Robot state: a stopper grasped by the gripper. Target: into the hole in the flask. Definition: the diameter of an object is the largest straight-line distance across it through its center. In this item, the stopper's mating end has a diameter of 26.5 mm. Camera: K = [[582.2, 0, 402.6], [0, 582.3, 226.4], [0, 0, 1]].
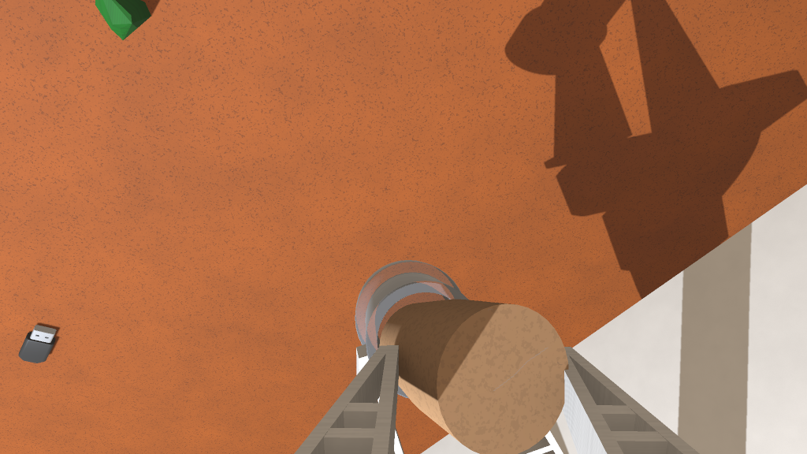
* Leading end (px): (418, 344)
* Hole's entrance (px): (425, 340)
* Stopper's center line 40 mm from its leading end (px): (497, 376)
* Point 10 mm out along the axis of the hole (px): (429, 347)
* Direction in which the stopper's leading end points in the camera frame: [-0.35, 0.04, 0.94]
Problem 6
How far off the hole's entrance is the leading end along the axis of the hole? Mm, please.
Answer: Hard to tell when looking along the axis: roughly 9 to 27 mm. A side view would help.
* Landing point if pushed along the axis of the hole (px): (414, 336)
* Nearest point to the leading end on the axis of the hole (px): (430, 349)
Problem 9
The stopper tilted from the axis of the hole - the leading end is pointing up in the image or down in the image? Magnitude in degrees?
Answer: Down, 1 degree
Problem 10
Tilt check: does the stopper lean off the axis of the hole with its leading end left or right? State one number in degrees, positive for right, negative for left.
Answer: -17
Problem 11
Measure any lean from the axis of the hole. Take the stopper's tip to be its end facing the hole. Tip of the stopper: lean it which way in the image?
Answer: Right
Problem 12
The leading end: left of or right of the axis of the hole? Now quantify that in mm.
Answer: Left, 3 mm
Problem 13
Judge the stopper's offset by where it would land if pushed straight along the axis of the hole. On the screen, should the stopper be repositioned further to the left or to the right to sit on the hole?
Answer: It should be repositioned further to the right.
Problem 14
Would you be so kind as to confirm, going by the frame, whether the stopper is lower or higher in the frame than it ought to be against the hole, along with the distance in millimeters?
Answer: Higher, 1 mm
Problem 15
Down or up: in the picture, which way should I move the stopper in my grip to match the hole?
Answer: down
